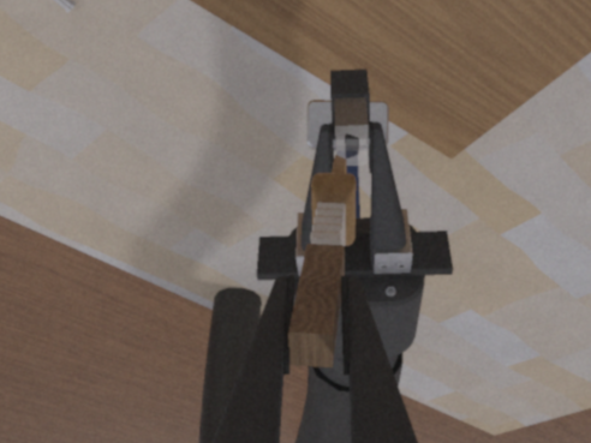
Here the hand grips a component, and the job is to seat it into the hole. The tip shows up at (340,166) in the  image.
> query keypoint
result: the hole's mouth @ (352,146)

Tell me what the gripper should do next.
Tilt the component's tail end 4.7° right and 7.9° away from the camera, pivoting on its tip. Move the component 4.1 mm right. Then push it straight in.
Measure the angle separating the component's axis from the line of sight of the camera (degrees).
27.5
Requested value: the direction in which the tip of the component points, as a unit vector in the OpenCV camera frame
[0.09, -0.50, 0.86]
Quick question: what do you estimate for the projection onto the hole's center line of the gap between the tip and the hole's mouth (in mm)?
12.4
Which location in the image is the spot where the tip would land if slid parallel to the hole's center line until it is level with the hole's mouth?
(340,146)
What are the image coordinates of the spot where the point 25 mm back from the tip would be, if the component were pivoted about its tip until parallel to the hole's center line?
(341,215)
